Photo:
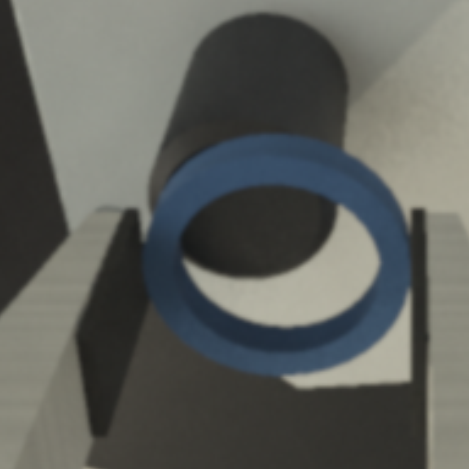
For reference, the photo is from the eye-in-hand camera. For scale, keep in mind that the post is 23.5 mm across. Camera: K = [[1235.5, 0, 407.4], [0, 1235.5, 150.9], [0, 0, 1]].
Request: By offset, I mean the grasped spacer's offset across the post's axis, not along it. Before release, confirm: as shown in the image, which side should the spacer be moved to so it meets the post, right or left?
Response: Left
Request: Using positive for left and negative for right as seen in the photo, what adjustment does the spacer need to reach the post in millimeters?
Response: +5.6 mm
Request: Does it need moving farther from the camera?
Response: No.
